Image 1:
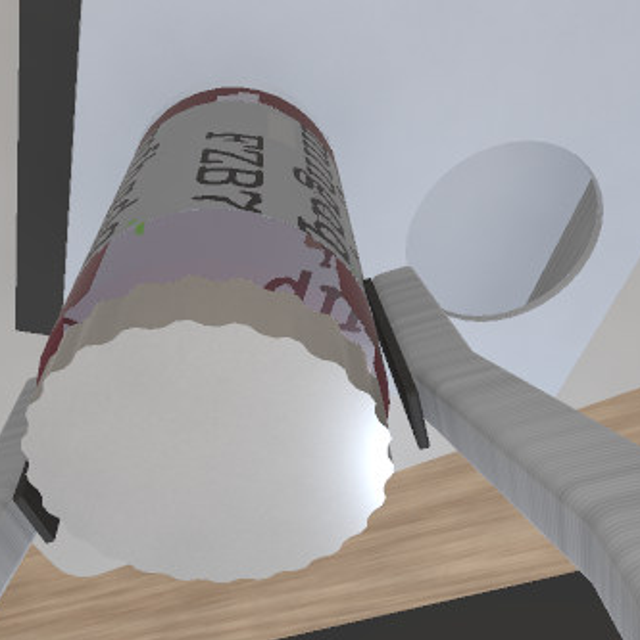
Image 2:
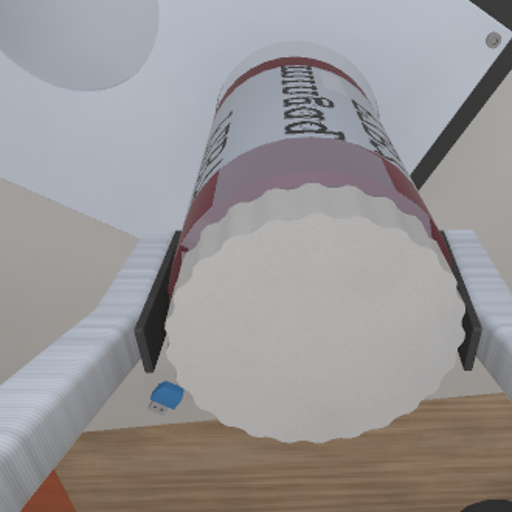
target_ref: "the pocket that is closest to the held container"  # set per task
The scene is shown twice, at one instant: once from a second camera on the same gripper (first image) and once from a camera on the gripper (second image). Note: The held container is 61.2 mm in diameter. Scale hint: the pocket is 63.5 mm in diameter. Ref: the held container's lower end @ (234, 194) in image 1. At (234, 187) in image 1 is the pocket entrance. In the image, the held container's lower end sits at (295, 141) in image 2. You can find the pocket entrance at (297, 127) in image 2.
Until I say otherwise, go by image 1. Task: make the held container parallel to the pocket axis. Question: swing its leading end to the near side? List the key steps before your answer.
If it were straight, the held container would be seen about 20° from end-on
It's seen about 23° from end-on
Its rear end leans 23 - 20 = 3° to the far side, so its leading end points to the near side
Answer: no
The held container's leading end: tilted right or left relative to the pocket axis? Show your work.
Leading end at (234, 194)
50 mm back along its center line: (226, 278)
If it were straight, that would be at (238, 269)
The difference has a component of 12.6 px left
At about 4.29 px/mm, that's 12.6 / 4.29 = 2.9 mm
Its rear end leans asin(2.9 / 50) = 3° that way, so its leading end points right
Answer: right
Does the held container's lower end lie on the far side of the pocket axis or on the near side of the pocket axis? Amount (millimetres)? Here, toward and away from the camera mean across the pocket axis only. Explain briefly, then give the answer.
Image 1: leading end at (234, 194), pocket at (234, 187)
Image 2: leading end at (295, 141), pocket at (297, 127)
Let g be the gap along the axis, d the offset away from image 1's camera, and s the offset to the right in image 1
s ≈ 0.1 mm
In image 1 it looks 2.0 mm out along the axis: 0.33 g + 0.94 d = 2.0
In image 2 it looks 5.1 mm out along the axis: 0.35 g - 0.92 d - 0.18 s = 5.1
Solving: g = 10.5 mm, d = -1.6 mm
Answer: 1.6 mm to the near side
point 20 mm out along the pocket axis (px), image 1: (235, 211)
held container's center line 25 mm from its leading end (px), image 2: (298, 168)
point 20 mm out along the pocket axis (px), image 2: (296, 147)
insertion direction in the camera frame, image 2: [-0.02, -0.57, 0.82]
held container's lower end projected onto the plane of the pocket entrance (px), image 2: (296, 131)
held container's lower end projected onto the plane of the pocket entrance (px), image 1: (234, 182)
